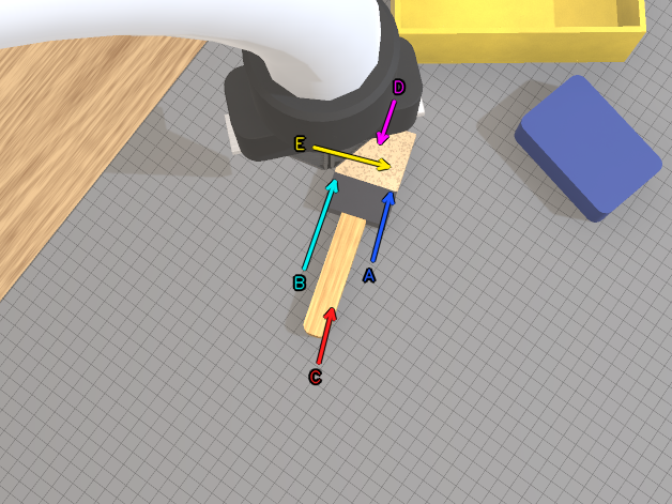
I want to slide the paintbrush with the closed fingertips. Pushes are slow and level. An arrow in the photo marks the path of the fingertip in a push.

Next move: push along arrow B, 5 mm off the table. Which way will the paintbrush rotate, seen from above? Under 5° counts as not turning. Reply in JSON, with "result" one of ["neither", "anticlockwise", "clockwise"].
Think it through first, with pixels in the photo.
The push goes from [304, 268] to [334, 181].
In the photo, it goes mostly up.
The center of mass is at [356, 210].
The push's line passes left of the center of mass.
Pushing up, left of the center of mass, turns it clockwise.
Answer: {"result": "clockwise"}
